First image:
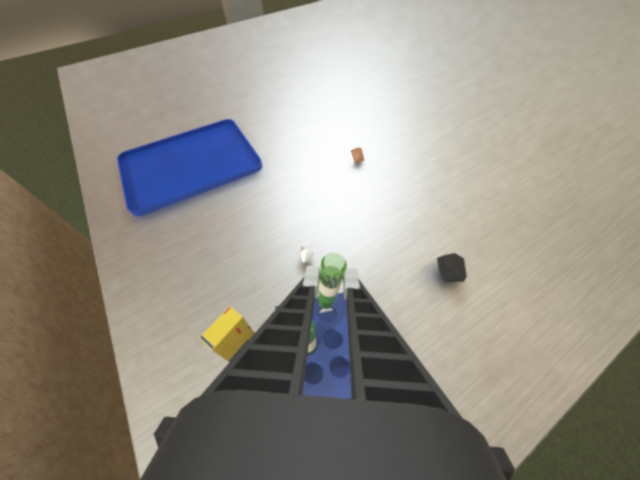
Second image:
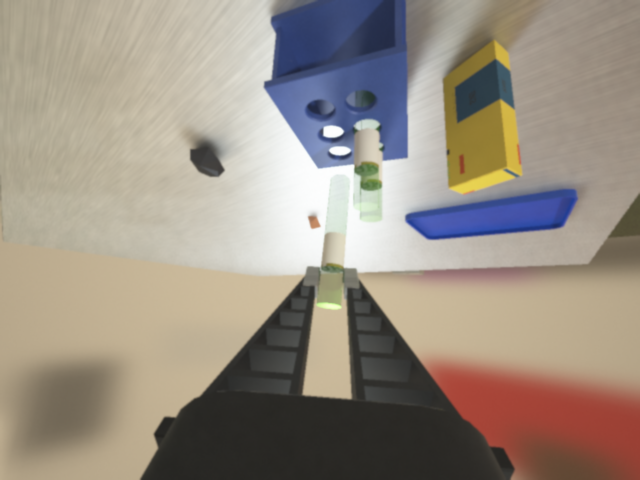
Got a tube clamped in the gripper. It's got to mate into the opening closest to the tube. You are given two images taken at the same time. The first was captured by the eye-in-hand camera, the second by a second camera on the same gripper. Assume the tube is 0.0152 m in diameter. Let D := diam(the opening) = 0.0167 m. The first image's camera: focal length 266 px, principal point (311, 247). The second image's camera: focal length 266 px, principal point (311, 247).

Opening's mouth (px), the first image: (327, 314)
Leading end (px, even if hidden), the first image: (326, 300)
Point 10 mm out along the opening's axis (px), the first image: (327, 310)
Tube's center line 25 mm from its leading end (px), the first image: (327, 294)
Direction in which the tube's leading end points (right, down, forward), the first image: [0.00, 0.41, 0.91]
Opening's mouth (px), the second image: (339, 153)
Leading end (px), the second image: (340, 179)
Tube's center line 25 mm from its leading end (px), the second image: (337, 208)
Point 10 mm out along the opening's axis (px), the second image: (339, 166)
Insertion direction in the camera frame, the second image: [0.05, -0.98, 0.20]
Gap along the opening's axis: 18 mm
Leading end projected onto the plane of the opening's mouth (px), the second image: (341, 158)
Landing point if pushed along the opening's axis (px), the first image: (326, 308)
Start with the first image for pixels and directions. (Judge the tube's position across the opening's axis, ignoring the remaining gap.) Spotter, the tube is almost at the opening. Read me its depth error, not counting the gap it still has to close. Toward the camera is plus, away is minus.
-6 mm
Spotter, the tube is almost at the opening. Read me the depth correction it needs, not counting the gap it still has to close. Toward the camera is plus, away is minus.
+6 mm
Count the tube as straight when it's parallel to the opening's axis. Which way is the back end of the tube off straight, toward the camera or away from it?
Toward the camera, by 10°.
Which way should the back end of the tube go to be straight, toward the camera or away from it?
Away from the camera, by 10°.
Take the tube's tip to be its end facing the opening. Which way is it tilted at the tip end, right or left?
left
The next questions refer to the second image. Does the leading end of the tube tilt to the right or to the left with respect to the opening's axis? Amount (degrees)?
Right, 3 degrees
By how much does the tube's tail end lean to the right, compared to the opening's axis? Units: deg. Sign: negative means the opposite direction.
-3
